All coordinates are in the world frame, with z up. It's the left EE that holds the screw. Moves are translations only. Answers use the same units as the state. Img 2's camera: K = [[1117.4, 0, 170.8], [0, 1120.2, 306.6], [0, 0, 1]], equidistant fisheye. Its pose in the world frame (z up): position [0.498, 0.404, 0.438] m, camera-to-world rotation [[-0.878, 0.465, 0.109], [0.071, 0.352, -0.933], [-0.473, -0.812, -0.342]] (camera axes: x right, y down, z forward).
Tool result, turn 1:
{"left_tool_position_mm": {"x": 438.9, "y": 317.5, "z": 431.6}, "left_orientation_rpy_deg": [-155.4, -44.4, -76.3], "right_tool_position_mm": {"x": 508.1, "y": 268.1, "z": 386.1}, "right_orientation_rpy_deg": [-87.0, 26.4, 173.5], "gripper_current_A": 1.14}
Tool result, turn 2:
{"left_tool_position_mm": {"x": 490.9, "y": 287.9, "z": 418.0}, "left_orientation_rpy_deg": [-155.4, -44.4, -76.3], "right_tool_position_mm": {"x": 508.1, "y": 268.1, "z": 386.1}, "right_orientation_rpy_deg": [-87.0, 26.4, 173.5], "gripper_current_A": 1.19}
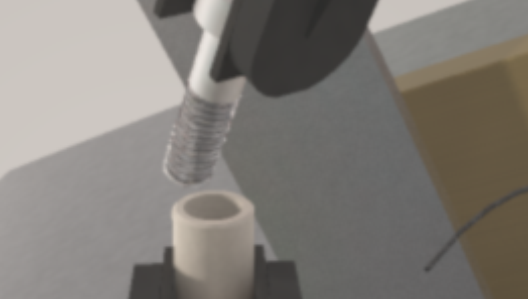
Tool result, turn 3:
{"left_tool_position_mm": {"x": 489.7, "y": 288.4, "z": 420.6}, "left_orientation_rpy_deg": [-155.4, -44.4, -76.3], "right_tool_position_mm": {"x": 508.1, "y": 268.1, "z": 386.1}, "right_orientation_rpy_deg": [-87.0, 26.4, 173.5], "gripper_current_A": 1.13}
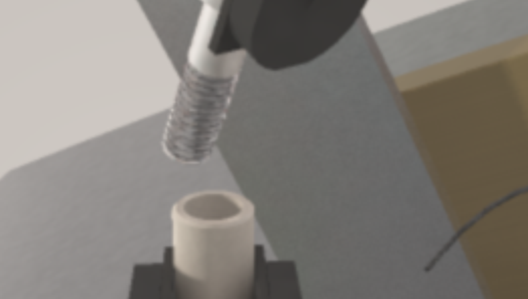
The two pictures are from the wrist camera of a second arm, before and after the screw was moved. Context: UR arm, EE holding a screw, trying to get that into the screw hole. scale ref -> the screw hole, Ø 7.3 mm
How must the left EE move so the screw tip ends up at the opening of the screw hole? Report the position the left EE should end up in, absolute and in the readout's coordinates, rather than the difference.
{"x": 490.4, "y": 284.9, "z": 411.8}
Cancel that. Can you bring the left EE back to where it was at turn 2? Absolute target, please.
{"x": 490.9, "y": 287.9, "z": 418.0}
